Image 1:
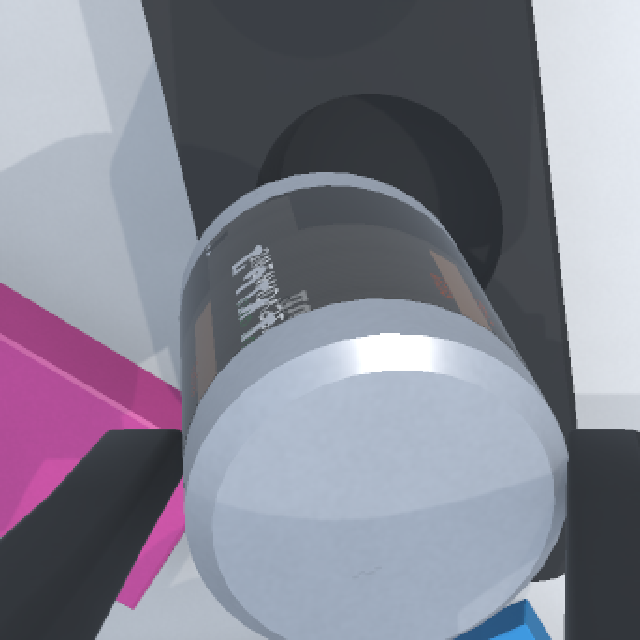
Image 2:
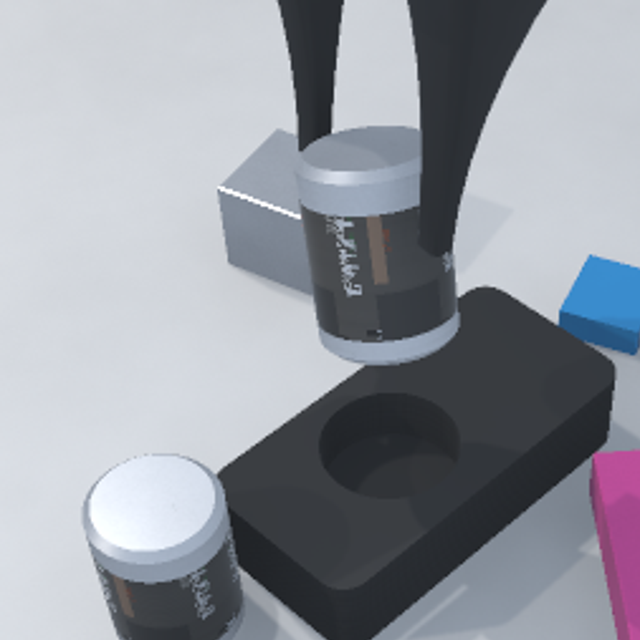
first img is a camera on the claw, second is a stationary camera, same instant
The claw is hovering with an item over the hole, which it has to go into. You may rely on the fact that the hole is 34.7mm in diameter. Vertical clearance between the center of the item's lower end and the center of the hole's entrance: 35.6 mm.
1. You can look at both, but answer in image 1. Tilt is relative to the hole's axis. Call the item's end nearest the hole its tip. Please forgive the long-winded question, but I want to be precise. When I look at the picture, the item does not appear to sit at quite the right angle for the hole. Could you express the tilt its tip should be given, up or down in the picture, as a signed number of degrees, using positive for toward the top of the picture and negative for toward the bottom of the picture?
-8°

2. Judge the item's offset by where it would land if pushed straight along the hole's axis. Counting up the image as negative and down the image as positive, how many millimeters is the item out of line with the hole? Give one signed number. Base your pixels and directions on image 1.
+1.4 mm

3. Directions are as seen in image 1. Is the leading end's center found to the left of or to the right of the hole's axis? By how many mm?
Left, 0.2 mm

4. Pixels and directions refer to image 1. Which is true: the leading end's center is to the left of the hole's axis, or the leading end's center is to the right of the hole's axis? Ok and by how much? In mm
Left, 0.2 mm

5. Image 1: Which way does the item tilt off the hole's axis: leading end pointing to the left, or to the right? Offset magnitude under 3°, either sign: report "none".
Left

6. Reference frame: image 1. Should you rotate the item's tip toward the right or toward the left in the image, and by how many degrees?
Toward the right, 17°

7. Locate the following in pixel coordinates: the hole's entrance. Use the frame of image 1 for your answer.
(378,223)

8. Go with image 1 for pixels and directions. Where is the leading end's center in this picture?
(328,305)

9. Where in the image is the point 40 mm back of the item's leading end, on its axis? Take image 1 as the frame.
(383,497)

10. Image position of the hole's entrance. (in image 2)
(389,444)

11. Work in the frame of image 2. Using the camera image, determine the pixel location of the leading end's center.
(390,336)

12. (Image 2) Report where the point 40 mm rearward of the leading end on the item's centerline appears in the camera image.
(369,165)

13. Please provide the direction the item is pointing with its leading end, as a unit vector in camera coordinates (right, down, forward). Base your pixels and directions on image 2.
[0.10, 0.83, 0.55]

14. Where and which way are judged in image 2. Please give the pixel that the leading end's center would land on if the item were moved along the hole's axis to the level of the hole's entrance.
(394,441)

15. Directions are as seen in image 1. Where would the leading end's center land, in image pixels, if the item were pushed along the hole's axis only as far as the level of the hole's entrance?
(378,233)
